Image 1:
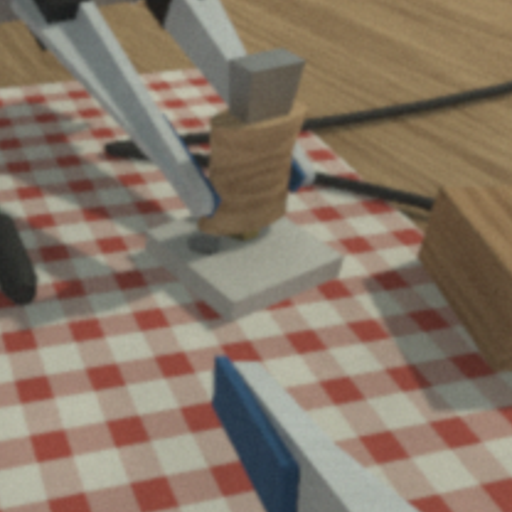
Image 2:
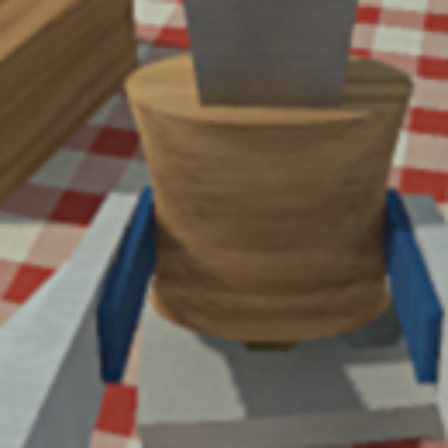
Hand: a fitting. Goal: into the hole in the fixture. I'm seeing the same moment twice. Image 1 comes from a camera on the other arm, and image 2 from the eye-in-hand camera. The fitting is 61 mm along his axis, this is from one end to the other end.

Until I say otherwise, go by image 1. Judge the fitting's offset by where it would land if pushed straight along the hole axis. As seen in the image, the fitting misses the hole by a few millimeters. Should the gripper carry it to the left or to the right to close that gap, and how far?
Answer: To the left, 11 mm
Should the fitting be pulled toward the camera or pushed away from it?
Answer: pulled
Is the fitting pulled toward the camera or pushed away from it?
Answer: pushed
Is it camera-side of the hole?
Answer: No.
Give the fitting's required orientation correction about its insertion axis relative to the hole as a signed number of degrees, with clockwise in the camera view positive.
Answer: -5°
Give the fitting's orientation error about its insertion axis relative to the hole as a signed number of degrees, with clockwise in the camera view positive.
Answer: 5°
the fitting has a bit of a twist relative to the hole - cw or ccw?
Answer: cw
